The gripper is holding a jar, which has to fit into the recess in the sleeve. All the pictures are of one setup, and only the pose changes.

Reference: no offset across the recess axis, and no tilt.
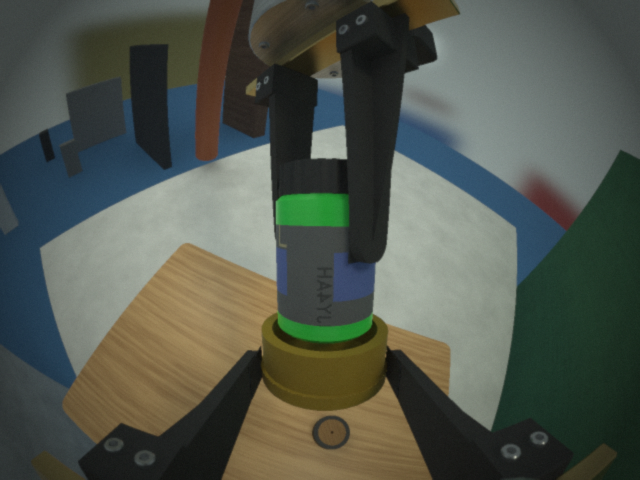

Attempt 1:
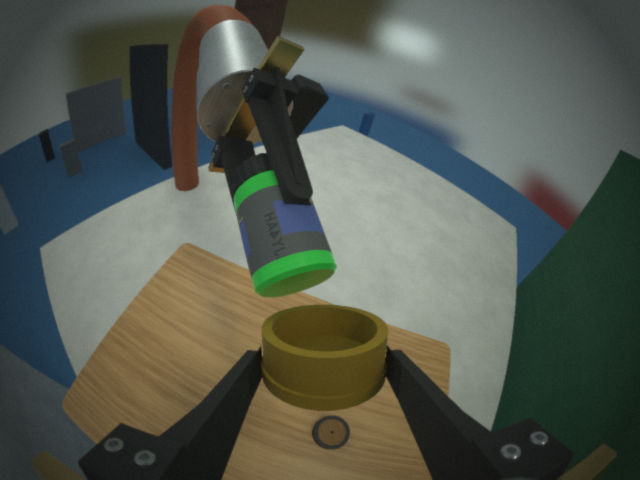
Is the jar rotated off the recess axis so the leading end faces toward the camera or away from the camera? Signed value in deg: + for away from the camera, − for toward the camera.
-28

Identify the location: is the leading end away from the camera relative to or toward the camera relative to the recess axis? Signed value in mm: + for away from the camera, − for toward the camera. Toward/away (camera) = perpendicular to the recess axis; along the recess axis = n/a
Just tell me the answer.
13.4

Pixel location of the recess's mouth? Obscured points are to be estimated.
[324, 325]

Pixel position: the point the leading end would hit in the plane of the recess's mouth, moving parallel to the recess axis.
[298, 314]

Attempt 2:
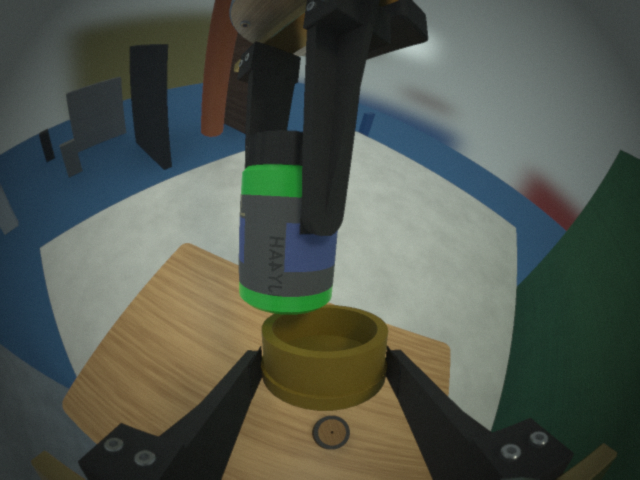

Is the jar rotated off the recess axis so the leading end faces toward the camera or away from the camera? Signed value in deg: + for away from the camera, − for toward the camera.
4

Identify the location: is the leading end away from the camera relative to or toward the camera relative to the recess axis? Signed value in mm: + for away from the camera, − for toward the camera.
4.8

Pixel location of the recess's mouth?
[324, 325]

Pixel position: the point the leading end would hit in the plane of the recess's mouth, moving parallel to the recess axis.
[286, 321]

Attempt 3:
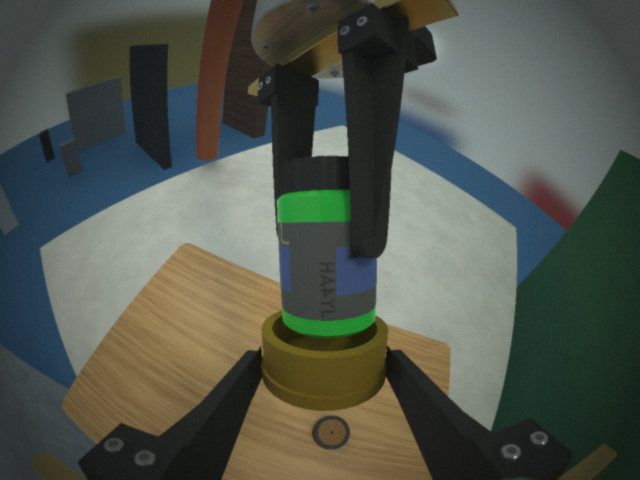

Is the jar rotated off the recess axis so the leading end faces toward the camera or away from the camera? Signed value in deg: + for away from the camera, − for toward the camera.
0

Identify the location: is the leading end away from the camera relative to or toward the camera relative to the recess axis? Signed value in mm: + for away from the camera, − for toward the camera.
1.7

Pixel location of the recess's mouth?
[324, 325]

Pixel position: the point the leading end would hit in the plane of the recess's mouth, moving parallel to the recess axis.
[329, 323]

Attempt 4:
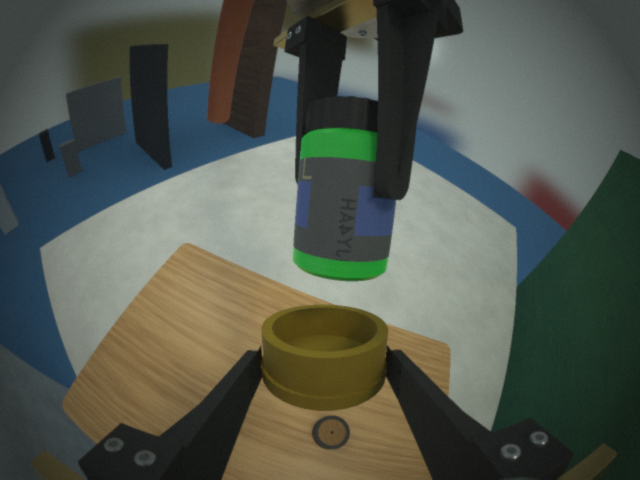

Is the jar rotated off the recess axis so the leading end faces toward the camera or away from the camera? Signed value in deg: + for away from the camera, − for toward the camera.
5

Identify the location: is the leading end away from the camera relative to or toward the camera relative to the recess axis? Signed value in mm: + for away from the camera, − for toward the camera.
5.0

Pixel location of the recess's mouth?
[324, 325]

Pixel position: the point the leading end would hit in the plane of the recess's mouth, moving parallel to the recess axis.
[337, 321]

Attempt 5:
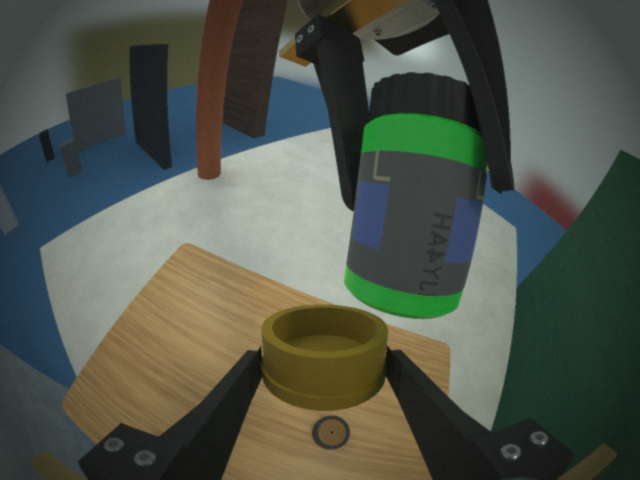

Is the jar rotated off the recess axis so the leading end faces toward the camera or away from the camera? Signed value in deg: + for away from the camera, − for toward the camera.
6

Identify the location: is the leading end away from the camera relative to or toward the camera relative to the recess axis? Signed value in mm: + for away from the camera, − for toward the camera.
-18.3

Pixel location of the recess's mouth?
[324, 325]

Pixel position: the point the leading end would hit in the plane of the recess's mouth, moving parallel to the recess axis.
[394, 348]
